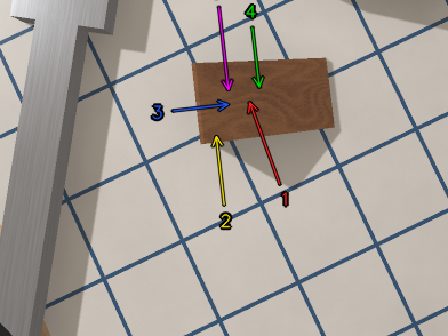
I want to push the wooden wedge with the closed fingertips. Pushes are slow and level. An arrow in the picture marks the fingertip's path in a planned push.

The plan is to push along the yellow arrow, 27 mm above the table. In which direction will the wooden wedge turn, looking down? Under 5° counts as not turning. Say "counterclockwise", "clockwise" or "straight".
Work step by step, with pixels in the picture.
The push goes from (224, 205) to (216, 136).
In the picture, it goes mostly up.
The center of mass is at (249, 100).
The push's line passes left of the center of mass.
Pushing up, left of the center of mass, turns it clockwise.
Answer: clockwise
